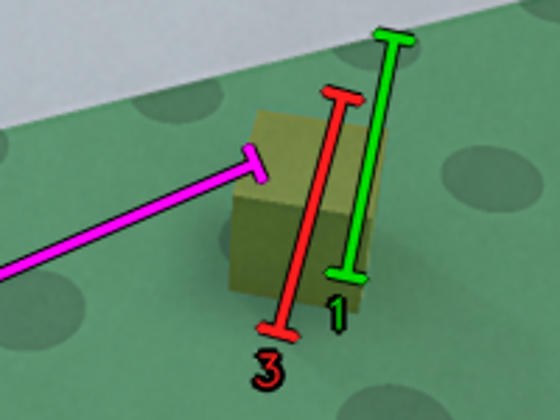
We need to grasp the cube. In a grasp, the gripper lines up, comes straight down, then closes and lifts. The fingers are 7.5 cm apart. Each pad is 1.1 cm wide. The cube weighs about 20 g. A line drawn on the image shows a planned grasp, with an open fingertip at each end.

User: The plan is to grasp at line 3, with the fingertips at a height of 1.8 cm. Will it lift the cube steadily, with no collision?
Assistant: Yes.
